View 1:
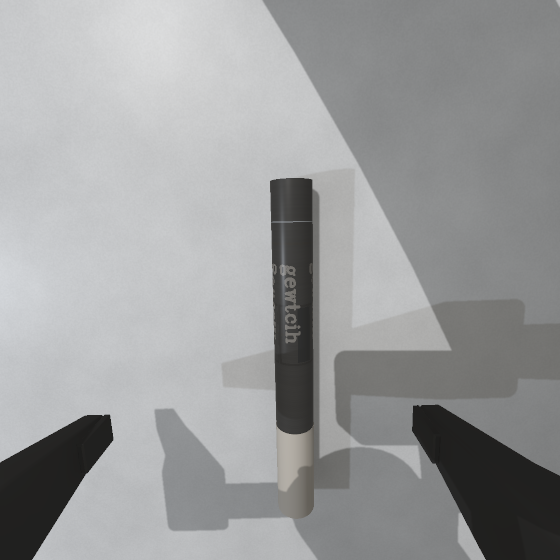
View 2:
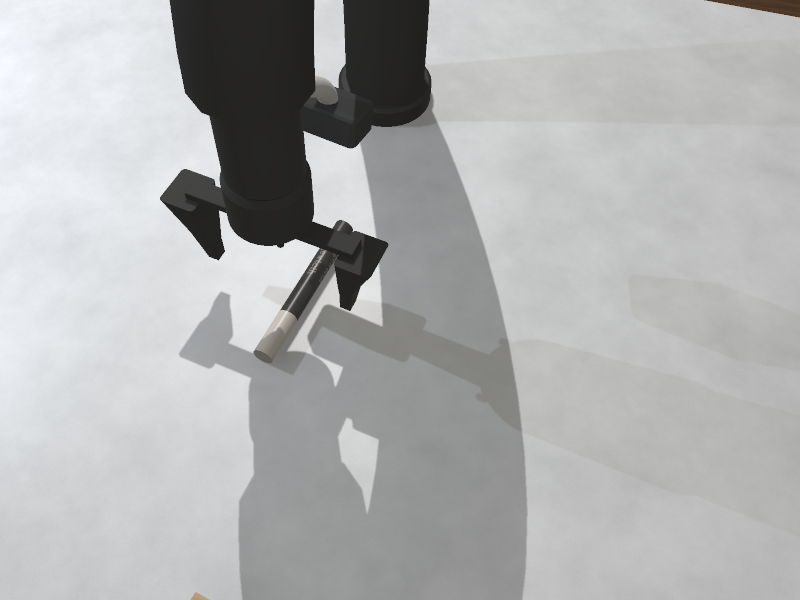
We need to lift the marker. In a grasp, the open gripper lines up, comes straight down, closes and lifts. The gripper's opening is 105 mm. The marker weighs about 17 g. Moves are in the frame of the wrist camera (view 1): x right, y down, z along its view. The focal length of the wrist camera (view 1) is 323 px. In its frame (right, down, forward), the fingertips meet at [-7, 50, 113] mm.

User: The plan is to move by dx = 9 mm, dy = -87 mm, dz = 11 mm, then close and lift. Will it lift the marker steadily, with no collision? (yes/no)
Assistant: yes
